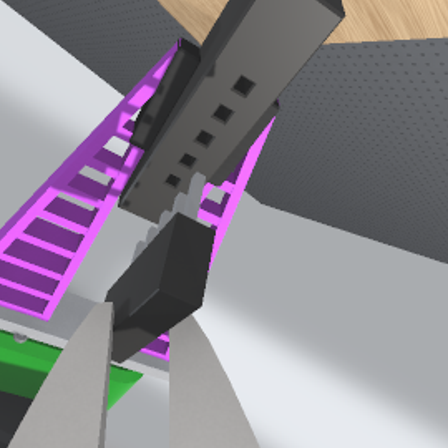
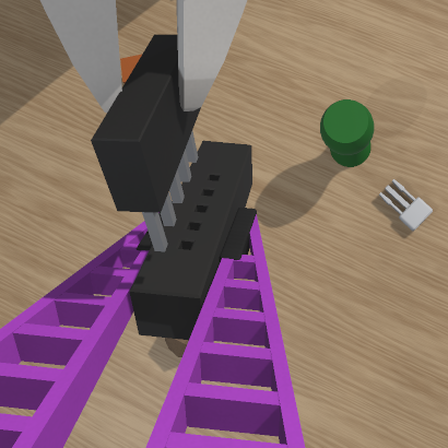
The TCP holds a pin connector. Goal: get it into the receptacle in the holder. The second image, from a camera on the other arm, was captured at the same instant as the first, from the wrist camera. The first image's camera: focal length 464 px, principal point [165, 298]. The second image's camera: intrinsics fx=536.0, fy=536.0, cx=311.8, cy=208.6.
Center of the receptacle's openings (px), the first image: [204, 139]
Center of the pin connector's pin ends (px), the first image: [167, 214]
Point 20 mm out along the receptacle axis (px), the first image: [200, 195]
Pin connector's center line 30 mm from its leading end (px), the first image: [140, 317]
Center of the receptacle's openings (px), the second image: [200, 207]
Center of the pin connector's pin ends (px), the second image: [178, 199]
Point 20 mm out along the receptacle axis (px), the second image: [195, 148]
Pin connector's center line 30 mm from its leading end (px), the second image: [151, 96]
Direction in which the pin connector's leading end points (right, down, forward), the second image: [0.01, 0.72, 0.70]
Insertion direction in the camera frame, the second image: [-0.05, 0.79, 0.61]
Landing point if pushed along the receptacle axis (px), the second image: [183, 241]
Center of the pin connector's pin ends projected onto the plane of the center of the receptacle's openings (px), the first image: [171, 177]
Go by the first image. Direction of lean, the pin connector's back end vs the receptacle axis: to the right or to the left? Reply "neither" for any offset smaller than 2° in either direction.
Left
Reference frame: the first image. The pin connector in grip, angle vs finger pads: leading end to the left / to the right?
Right
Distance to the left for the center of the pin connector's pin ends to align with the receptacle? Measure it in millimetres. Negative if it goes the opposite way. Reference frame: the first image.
-7.3
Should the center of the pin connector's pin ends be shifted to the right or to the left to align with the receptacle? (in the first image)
Right
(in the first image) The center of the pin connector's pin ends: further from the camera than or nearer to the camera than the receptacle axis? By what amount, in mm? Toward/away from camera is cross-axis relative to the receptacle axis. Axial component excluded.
Further, 13.1 mm
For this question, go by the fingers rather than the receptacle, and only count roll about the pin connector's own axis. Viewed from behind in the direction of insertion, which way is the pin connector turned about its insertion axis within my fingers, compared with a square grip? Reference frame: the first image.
Clockwise
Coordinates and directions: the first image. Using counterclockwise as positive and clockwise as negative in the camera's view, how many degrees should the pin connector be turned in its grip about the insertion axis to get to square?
+27°
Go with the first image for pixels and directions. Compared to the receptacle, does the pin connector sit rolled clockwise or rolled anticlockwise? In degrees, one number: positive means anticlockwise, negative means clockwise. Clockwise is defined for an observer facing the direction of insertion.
1
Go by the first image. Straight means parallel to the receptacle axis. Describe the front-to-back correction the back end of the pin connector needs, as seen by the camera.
Leaning toward the camera
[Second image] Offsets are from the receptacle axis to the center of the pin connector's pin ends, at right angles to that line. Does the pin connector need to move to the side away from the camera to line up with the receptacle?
Yes
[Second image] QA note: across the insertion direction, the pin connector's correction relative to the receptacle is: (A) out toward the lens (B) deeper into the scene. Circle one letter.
B
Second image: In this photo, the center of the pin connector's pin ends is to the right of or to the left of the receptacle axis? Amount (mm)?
Left, 5.6 mm
